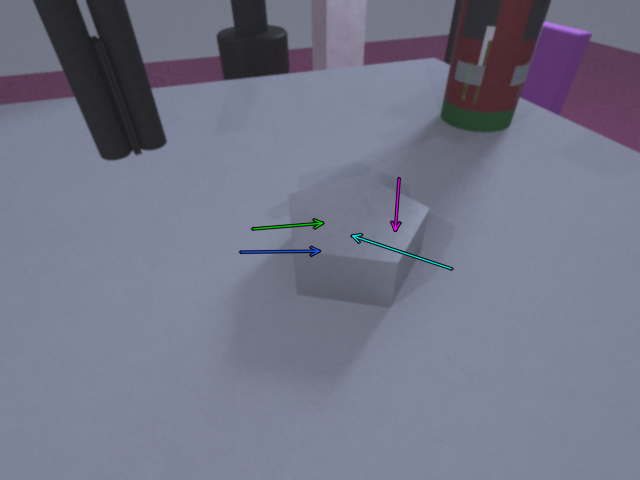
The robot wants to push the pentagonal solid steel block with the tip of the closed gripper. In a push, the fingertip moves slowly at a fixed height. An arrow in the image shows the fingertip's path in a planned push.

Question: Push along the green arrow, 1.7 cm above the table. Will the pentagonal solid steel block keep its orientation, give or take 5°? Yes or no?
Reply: No
